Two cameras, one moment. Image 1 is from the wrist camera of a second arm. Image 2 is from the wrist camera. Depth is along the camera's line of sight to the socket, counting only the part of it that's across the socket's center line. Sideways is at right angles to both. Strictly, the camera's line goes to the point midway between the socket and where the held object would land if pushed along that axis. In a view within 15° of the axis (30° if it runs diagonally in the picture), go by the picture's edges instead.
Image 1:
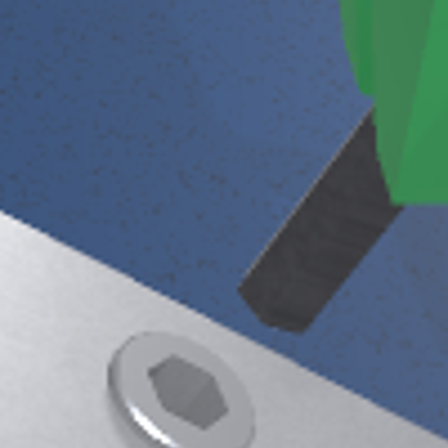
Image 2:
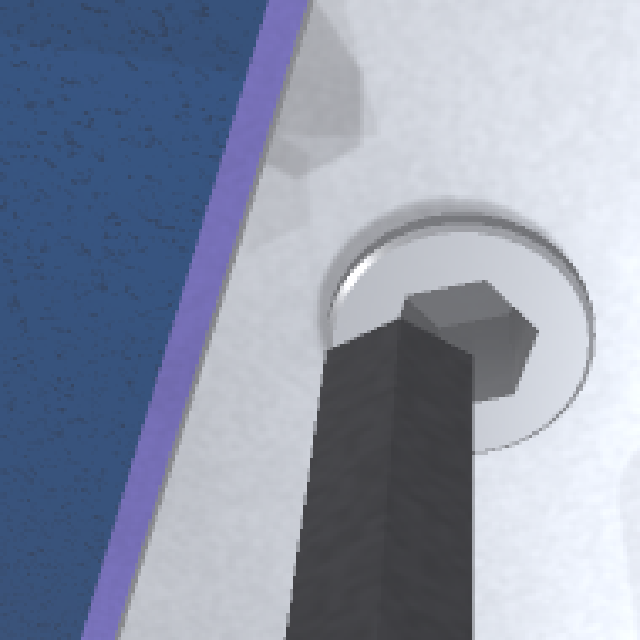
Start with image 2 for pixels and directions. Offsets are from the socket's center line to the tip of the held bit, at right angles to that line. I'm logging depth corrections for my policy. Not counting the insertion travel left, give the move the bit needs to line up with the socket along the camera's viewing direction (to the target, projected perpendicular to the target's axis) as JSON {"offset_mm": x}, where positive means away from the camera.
{"offset_mm": 3.6}

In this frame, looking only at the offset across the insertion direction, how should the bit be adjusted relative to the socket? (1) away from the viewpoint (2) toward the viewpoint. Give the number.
1

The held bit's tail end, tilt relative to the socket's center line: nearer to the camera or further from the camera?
Further

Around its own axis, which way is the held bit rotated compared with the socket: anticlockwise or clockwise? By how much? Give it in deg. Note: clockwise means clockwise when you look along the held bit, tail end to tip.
15.8 degrees anticlockwise

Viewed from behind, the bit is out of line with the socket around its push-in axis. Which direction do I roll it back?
Clockwise
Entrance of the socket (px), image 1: [188, 391]
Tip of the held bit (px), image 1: [273, 304]
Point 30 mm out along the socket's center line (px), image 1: [359, 183]
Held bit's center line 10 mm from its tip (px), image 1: [327, 234]
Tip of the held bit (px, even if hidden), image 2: [398, 383]
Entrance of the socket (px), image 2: [461, 346]
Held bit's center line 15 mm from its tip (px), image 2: [387, 552]
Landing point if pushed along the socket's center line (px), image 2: [403, 290]
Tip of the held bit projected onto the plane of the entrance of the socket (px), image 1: [215, 374]

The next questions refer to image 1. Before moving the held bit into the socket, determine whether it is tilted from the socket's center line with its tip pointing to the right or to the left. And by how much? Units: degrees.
1.5 degrees right
